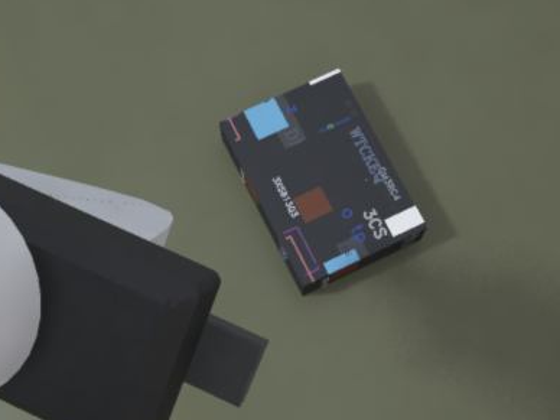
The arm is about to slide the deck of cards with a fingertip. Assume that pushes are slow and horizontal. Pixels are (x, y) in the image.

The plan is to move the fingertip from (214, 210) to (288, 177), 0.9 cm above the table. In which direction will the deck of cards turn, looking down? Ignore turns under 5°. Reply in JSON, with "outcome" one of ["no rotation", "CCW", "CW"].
{"outcome": "CW"}
